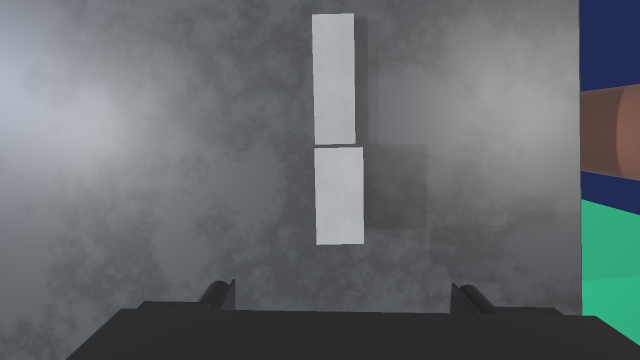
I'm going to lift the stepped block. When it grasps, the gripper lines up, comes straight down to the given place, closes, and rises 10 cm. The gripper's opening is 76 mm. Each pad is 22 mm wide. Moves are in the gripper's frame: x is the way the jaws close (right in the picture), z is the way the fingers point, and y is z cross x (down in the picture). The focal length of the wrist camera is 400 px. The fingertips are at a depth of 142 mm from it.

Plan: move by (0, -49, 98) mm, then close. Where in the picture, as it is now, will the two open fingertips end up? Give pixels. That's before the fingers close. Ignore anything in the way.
(270, 152) and (400, 154)

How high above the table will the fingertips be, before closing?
32 mm

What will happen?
It's held firmly, and lifts cleanly.

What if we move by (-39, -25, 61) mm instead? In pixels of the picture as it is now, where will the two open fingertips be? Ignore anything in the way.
(181, 204) and (335, 207)

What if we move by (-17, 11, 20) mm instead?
(203, 310) and (390, 313)

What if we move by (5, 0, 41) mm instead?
(265, 268) and (431, 270)

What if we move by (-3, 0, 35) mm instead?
(245, 272) and (416, 275)

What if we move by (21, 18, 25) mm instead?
(297, 324) and (477, 327)

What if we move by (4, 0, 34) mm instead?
(260, 273) and (433, 276)

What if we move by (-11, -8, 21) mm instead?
(218, 264) and (406, 267)

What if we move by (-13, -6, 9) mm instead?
(205, 281) and (407, 284)
